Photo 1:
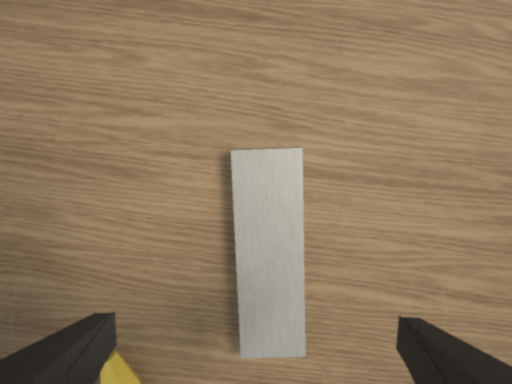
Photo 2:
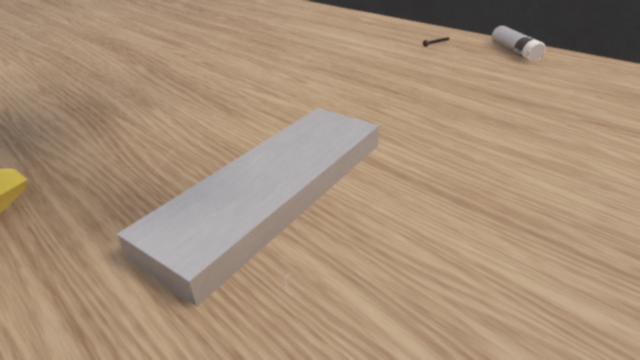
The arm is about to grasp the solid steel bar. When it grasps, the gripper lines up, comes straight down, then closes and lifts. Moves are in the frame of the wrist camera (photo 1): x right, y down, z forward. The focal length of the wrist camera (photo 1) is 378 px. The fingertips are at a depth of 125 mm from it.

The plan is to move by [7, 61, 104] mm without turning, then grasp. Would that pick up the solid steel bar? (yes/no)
no

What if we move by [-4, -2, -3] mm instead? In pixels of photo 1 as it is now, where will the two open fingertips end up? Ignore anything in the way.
[101, 326] and [390, 330]

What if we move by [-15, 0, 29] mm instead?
[105, 302] and [333, 306]
